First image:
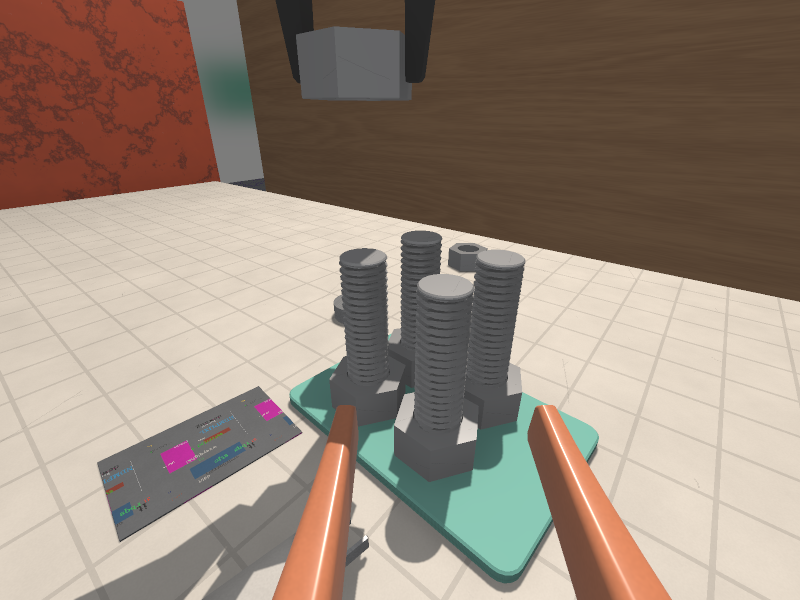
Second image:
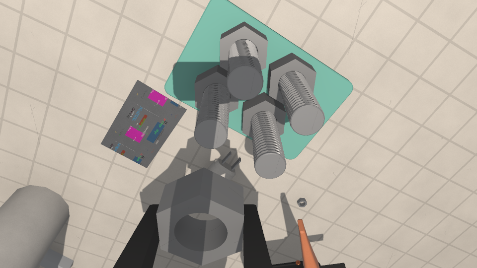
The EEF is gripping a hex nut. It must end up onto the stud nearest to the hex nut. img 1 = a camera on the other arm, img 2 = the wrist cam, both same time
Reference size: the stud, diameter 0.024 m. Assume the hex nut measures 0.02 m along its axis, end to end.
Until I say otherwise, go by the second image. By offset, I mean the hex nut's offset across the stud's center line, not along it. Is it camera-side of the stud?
No.
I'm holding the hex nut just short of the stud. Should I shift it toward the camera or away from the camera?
I should shift it toward the camera.
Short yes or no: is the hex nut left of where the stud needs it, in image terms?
No
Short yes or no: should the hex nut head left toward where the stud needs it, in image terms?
Yes
